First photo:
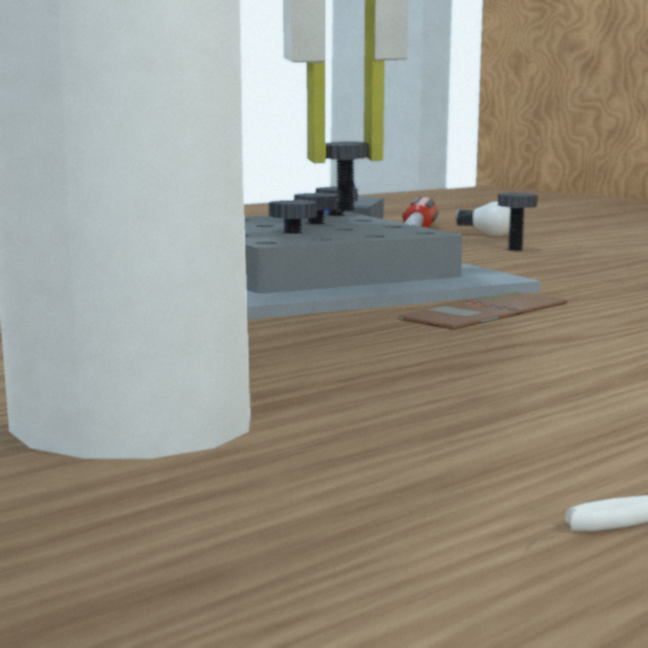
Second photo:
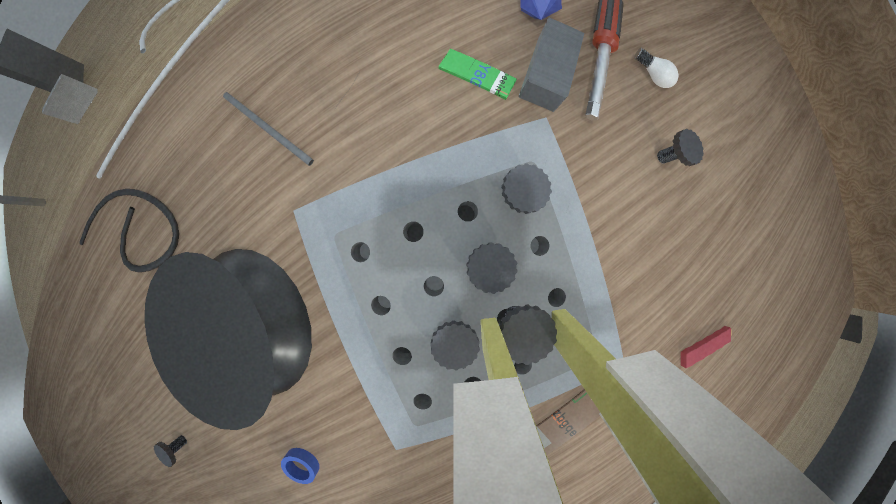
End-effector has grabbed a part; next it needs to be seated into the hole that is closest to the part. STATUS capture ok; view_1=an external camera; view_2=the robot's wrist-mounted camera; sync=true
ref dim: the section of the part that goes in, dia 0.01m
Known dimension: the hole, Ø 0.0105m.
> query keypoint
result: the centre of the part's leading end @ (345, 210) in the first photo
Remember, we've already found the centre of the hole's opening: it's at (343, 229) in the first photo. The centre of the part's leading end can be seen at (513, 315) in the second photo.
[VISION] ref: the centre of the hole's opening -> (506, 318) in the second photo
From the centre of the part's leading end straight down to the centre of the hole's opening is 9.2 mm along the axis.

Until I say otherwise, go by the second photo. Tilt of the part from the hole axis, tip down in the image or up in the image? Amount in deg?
Up, 2.0°

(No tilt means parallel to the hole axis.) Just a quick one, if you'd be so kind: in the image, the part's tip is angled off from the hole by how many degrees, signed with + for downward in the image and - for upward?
-2.0°

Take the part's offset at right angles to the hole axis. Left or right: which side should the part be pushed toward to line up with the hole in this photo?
left

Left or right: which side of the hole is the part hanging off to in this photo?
right

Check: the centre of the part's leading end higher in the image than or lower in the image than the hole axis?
Higher

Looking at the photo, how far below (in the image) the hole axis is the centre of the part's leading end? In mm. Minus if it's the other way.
-3.9
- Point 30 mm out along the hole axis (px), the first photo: (344, 170)
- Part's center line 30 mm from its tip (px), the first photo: (345, 152)
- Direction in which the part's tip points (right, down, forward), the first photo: [0.02, 0.97, 0.24]
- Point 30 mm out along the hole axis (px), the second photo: (520, 334)
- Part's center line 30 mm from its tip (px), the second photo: (526, 334)
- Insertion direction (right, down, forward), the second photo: [-0.02, -0.03, 1.00]
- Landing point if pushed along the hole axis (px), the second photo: (509, 311)
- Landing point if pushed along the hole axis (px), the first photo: (345, 228)
